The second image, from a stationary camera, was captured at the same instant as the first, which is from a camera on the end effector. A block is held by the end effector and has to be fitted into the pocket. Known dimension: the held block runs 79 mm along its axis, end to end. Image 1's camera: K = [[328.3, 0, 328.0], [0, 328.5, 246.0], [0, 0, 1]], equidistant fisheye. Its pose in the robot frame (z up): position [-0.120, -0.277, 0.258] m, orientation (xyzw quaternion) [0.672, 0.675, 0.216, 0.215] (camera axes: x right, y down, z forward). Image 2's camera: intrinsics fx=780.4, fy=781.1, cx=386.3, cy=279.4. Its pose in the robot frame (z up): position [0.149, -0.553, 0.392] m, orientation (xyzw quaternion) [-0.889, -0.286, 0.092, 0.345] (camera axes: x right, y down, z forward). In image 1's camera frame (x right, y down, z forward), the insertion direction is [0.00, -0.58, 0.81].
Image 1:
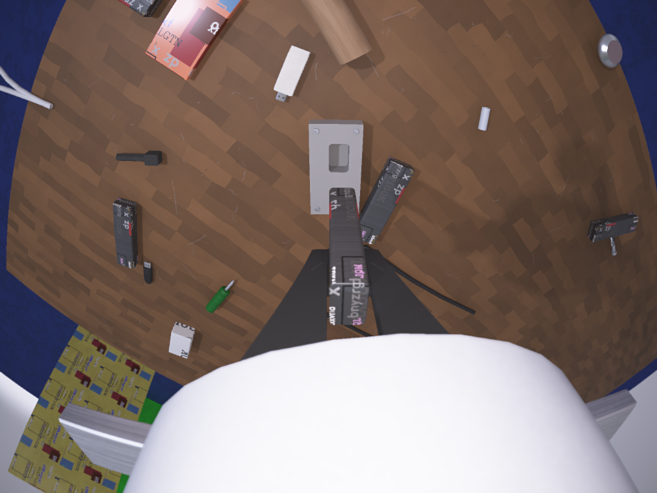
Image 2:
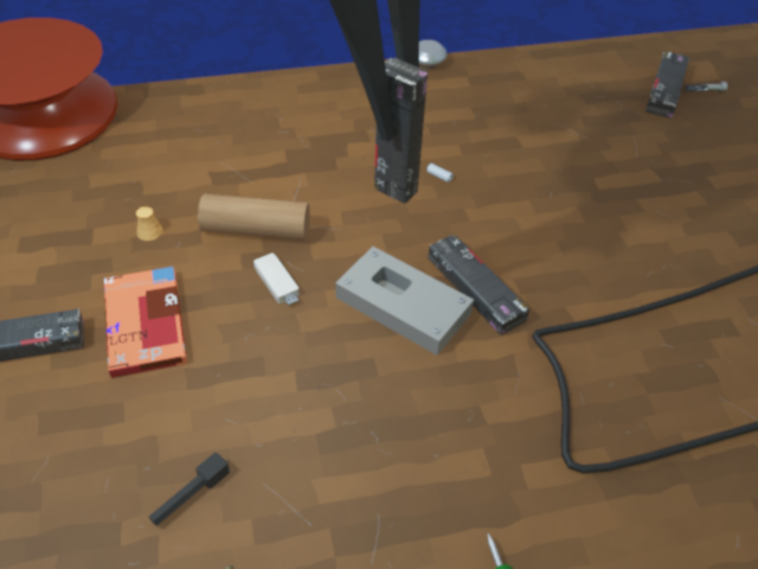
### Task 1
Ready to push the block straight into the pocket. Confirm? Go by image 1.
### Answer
Yes. It's lined up and straight, so slide it straight in.
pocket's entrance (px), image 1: (338, 158)
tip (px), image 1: (341, 205)
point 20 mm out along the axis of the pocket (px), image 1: (339, 167)
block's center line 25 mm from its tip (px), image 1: (343, 228)
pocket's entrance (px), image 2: (391, 280)
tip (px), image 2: (396, 189)
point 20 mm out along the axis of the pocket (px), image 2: (392, 259)
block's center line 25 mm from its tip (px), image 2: (397, 155)
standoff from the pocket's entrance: 79 mm
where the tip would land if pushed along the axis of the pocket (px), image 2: (390, 281)
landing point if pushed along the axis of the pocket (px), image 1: (338, 157)
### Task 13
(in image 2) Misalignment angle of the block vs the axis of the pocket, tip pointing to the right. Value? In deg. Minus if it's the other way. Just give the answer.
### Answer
0
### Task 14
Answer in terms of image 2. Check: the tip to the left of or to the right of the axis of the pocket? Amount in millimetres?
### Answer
1 mm left
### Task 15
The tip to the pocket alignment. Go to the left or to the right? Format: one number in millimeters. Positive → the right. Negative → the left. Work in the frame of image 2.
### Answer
+1
